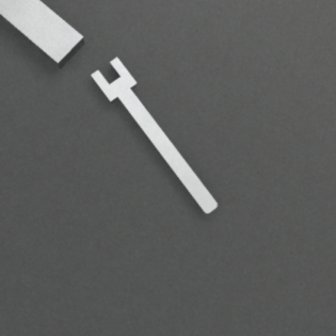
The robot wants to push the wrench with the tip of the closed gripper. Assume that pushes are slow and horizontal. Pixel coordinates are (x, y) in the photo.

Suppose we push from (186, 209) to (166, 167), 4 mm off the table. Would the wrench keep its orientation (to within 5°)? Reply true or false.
true

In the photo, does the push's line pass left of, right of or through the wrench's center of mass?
Through it

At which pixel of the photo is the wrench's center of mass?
(151, 129)

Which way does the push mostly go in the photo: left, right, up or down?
up
